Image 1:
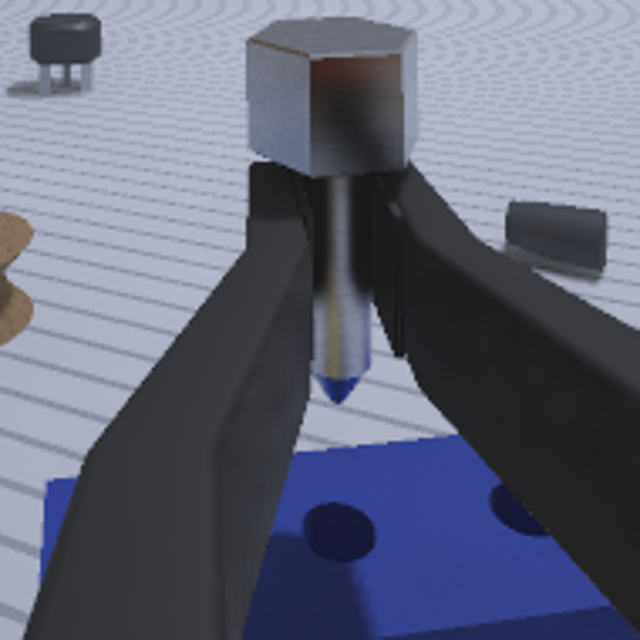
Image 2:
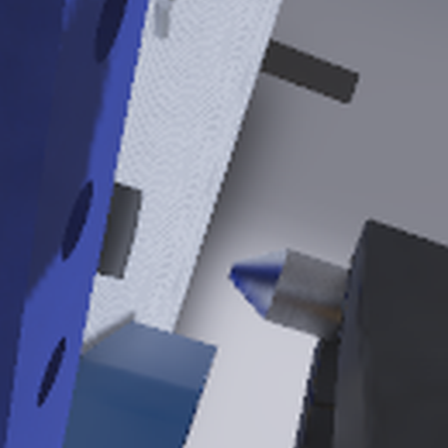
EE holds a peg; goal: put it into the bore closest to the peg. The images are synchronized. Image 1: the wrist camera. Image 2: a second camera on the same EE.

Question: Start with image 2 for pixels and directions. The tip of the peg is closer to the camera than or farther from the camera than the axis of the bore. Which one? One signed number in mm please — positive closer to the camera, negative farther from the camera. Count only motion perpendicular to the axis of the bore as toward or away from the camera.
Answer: -0.2
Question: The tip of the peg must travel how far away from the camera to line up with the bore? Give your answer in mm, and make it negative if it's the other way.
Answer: -0.2
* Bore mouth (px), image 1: (338, 531)
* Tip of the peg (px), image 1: (337, 398)
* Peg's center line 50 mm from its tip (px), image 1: (333, 74)
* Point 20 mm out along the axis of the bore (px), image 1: (336, 403)
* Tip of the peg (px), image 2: (231, 269)
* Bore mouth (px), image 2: (77, 220)
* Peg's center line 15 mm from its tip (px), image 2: (333, 303)
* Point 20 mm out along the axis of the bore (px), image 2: (225, 268)
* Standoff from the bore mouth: 20.8 mm
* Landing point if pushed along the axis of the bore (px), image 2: (78, 220)
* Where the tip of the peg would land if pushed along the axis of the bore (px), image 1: (338, 530)
